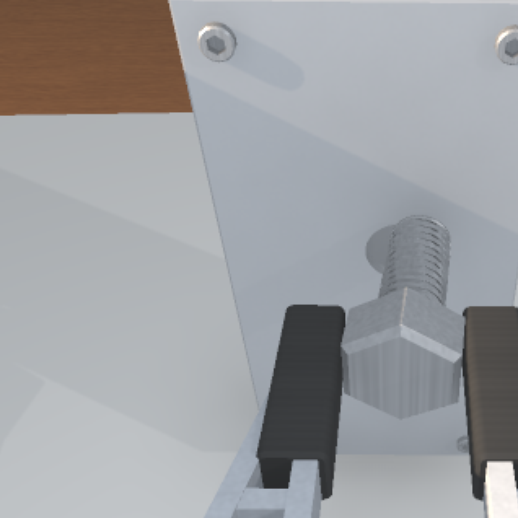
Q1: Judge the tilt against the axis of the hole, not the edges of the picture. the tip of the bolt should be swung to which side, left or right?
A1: left
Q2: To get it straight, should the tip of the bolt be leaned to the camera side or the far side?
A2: Lean it 3.1° to the camera side.
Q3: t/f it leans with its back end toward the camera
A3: true
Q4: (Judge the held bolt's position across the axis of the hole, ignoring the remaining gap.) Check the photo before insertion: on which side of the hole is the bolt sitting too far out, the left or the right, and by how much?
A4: The right, 3.4 mm
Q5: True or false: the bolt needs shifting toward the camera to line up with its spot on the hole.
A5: False
